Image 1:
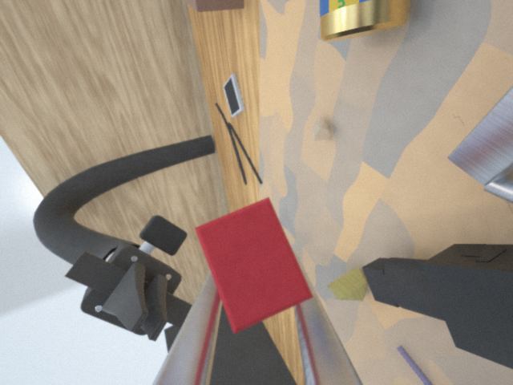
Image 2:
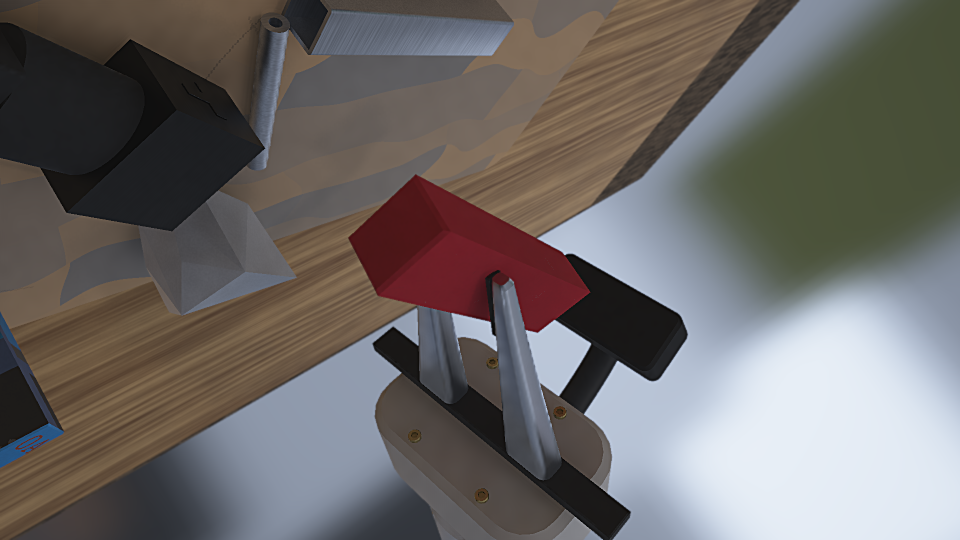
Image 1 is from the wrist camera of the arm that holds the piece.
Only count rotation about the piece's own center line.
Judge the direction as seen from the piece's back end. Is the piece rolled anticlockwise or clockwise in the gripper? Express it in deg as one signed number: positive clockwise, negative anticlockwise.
-23
